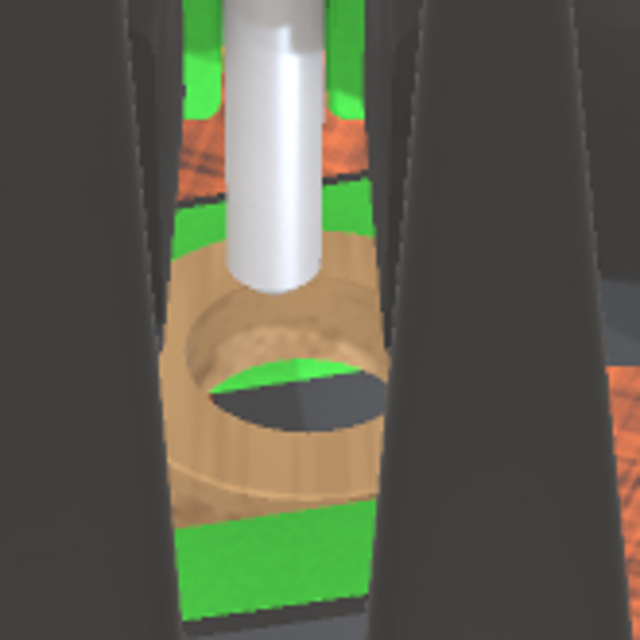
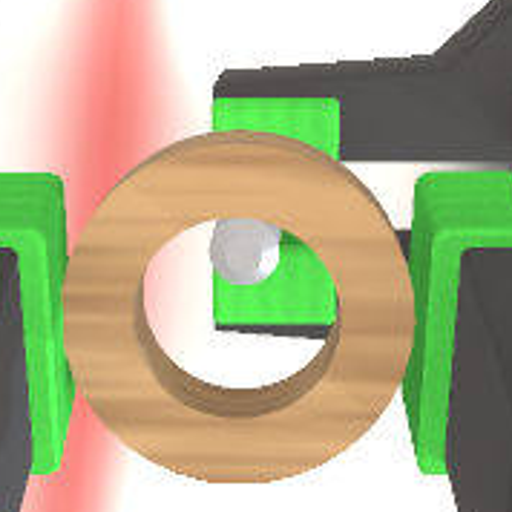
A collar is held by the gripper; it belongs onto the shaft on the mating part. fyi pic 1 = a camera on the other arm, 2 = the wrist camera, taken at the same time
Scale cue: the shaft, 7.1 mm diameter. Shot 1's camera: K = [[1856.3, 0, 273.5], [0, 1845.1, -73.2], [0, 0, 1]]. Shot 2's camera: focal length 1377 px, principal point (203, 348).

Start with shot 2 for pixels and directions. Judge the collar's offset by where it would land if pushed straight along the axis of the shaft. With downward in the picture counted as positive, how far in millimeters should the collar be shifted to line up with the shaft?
-2.5 mm

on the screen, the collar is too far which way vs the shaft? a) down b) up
a
